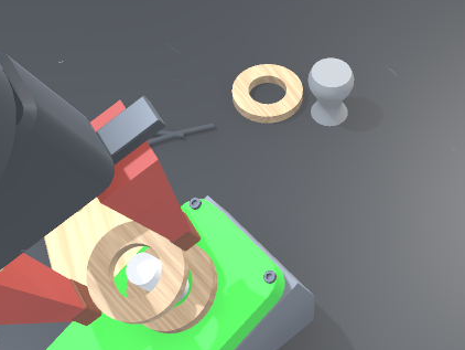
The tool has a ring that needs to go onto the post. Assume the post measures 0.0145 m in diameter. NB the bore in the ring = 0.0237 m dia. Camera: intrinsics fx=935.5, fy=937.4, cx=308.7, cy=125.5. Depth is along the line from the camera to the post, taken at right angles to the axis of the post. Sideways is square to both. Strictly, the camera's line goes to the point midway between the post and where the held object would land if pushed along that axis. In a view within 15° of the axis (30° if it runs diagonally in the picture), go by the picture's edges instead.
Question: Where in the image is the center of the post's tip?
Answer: (141, 268)
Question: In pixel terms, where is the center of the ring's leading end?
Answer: (139, 273)
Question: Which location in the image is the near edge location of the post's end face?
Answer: (153, 275)
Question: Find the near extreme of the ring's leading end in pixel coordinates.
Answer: (181, 296)
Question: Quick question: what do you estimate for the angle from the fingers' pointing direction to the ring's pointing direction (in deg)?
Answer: 9
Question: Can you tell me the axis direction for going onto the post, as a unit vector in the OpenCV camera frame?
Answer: [0.28, 0.38, 0.88]
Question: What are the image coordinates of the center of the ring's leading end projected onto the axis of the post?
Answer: (137, 266)
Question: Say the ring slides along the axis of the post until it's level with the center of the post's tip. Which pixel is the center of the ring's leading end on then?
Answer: (143, 274)
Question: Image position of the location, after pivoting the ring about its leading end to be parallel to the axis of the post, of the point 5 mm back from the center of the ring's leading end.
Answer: (134, 270)
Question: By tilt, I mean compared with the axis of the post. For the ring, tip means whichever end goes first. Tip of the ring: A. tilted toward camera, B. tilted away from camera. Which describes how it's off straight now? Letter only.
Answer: B
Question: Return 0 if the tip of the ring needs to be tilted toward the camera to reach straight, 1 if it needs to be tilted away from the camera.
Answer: 0
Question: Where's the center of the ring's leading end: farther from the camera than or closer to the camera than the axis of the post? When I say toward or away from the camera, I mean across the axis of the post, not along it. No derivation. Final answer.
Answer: Closer
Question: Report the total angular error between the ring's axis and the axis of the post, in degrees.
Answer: 9
